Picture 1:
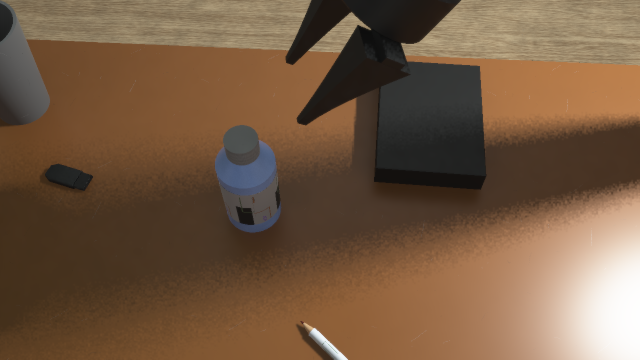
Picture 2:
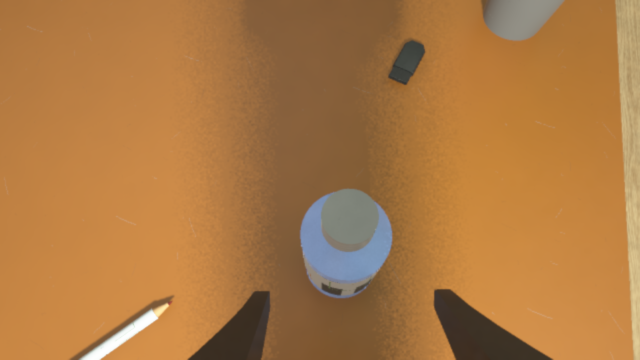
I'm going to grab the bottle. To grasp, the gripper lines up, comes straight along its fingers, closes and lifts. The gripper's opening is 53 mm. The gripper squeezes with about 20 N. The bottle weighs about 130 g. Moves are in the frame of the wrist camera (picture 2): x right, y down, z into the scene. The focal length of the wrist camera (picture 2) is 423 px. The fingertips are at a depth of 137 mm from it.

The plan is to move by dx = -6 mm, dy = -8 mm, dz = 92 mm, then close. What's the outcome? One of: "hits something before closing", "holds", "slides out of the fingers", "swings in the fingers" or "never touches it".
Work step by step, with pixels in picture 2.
Open fingertips: (279, 236) and (377, 235)
Their height above the table: 84 mm
Way in: a finger hits the bottle at (378, 244).
Answer: hits something before closing
